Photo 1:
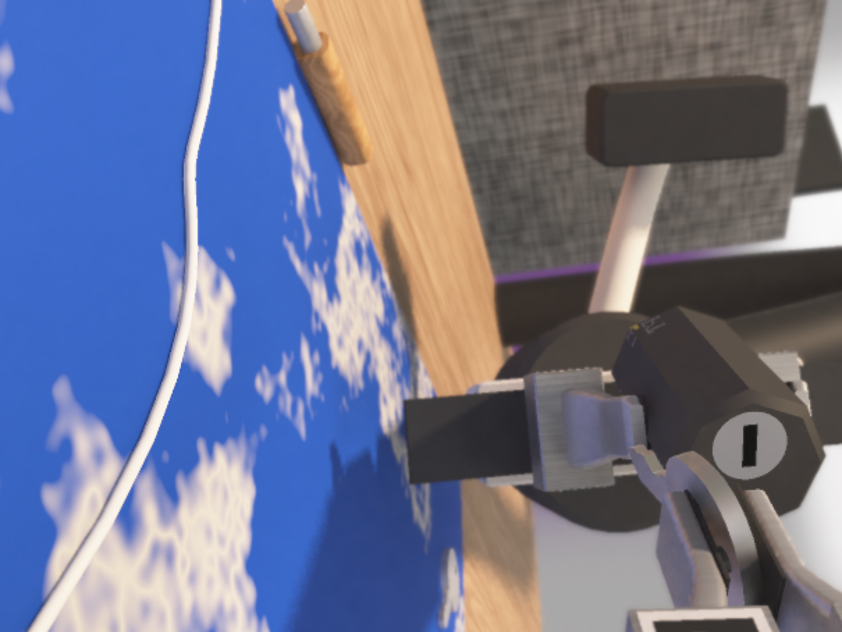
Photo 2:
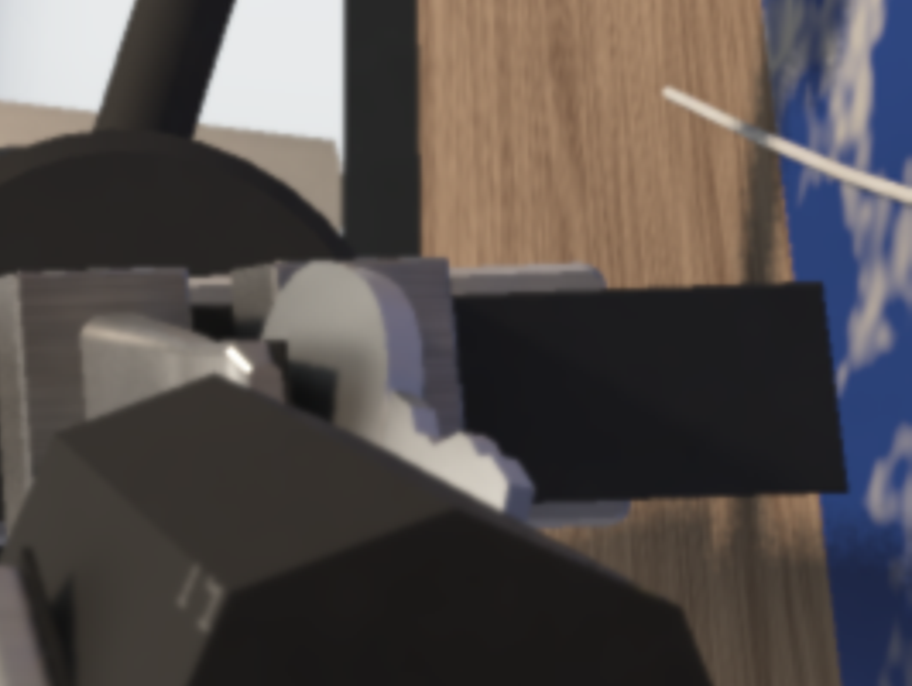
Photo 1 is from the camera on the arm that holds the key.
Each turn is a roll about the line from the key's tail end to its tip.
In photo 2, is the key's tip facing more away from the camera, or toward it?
Toward
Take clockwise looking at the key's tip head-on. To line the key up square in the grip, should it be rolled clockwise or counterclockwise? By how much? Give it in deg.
Counterclockwise, 14°
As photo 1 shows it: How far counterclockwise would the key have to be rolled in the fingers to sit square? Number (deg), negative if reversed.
-14
